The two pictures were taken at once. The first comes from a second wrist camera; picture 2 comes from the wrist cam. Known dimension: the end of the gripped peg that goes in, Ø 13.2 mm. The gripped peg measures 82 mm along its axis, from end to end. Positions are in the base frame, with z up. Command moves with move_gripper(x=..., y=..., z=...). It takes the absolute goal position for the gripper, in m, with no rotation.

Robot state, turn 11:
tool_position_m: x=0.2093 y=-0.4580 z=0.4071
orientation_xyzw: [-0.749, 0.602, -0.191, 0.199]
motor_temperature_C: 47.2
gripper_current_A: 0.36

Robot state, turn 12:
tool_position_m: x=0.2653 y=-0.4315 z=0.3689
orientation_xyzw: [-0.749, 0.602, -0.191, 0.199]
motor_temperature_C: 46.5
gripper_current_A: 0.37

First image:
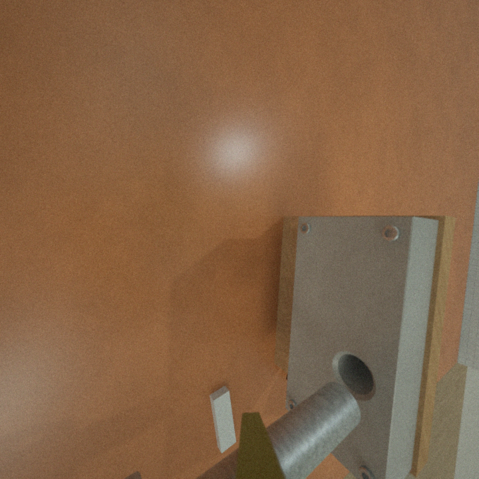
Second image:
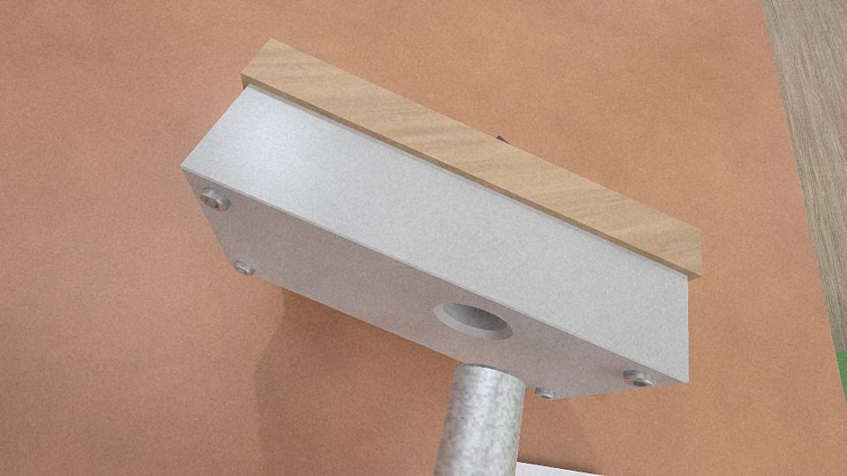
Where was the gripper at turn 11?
x=0.2093 y=-0.4580 z=0.4071
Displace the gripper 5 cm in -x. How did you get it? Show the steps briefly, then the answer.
Now at x=0.2653 y=-0.4315 z=0.3689
Move by x=-0.0500 y=0.0000 z=0.0000
x: 0.2653 - 0.0500 = 0.2153
y: -0.4315 + 0.0000 = -0.4315
z: 0.3689 + 0.0000 = 0.3689
So: move_gripper(x=0.2153, y=-0.4315, z=0.3689)
